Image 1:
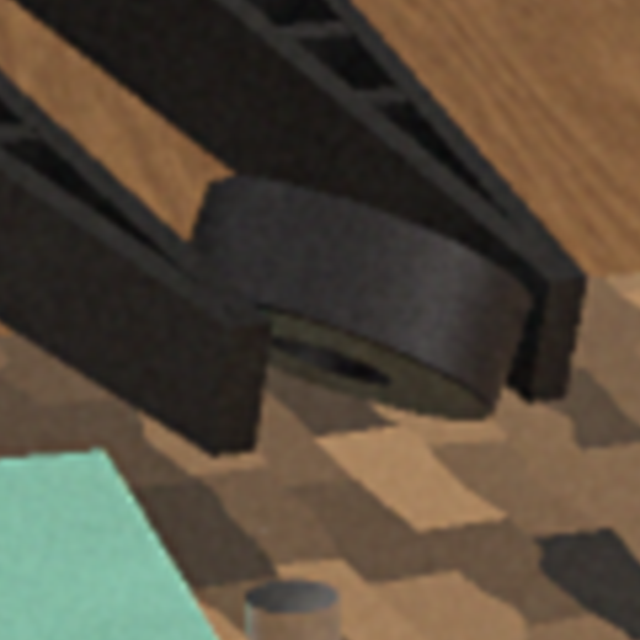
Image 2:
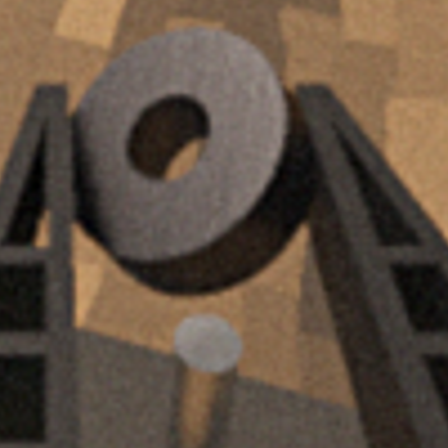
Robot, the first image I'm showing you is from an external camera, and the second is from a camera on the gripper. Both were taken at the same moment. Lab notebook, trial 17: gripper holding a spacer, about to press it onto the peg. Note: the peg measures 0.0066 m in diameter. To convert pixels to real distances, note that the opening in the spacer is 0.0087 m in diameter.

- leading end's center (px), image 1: (331, 361)
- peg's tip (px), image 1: (292, 596)
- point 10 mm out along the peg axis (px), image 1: (286, 460)
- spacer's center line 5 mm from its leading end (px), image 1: (354, 291)
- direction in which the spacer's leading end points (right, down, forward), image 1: [-0.30, 0.95, -0.08]
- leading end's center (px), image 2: (206, 179)
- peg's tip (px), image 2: (207, 342)
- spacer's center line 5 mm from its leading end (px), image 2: (183, 154)
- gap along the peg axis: 17.8 mm
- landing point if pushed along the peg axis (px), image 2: (189, 309)
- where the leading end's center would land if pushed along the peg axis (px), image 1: (340, 608)

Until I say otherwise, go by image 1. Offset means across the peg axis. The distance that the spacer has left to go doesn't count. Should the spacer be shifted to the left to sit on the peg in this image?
Yes

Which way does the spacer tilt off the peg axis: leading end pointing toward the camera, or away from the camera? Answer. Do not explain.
toward

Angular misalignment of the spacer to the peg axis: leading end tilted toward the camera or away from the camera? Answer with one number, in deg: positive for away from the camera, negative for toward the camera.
-28.3

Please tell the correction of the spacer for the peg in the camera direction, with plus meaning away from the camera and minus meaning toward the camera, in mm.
+2.5 mm

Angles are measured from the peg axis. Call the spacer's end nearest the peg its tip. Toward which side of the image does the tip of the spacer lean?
Left

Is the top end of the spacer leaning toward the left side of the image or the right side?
Right side

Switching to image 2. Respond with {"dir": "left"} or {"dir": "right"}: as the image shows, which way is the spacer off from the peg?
{"dir": "left"}
